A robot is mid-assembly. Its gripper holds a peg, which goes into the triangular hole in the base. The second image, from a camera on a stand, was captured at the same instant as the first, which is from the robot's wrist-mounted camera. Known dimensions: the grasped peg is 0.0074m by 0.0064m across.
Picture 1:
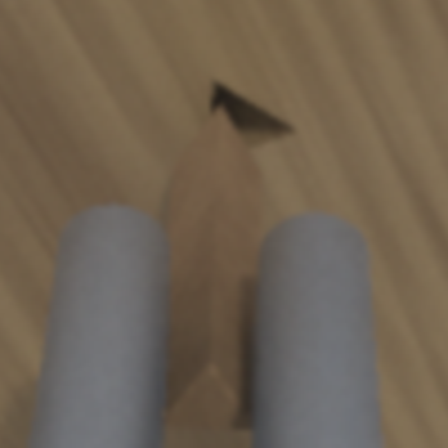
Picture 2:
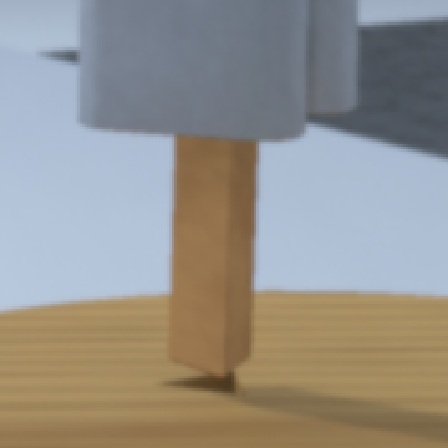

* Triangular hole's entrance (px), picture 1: (239, 126)
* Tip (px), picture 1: (218, 145)
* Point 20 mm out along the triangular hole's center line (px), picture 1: (237, 274)
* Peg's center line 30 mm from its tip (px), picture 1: (209, 391)
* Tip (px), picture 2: (214, 367)
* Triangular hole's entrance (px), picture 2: (211, 383)
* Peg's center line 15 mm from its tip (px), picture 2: (219, 197)
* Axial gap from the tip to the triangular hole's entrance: 1.9 mm
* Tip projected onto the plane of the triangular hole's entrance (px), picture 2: (213, 388)
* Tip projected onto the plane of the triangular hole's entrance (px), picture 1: (218, 132)
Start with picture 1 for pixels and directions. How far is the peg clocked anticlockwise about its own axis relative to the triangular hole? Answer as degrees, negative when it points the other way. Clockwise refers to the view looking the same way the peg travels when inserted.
-27
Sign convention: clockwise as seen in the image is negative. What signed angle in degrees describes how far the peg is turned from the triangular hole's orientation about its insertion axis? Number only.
-27
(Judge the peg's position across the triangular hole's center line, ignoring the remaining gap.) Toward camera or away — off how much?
0.7 mm away from the camera.
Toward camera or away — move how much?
0.7 mm toward the camera.
